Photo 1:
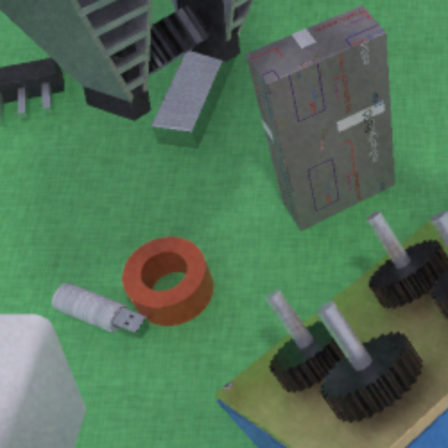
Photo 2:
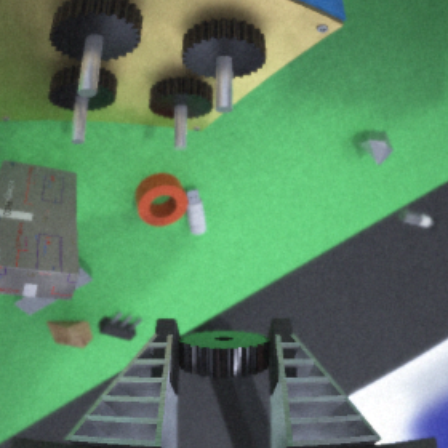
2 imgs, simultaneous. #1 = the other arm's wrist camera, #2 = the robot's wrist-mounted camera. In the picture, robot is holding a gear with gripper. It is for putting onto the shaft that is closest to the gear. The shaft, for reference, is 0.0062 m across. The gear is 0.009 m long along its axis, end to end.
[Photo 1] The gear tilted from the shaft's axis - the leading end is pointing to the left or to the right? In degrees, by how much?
0°

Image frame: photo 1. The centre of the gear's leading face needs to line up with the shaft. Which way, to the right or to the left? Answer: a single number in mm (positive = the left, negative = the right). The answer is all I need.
+0.1
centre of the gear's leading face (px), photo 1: (162, 67)
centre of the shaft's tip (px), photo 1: (324, 307)
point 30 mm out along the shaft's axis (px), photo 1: (269, 225)
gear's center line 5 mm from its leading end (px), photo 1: (151, 50)
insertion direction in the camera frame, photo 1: [0.50, 0.81, 0.31]
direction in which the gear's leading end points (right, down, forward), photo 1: [0.50, 0.81, 0.31]
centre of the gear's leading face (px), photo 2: (224, 338)
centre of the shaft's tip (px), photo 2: (224, 109)
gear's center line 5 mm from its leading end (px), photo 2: (224, 352)
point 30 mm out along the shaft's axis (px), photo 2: (224, 187)
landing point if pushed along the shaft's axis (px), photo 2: (224, 109)
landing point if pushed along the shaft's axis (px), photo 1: (325, 307)
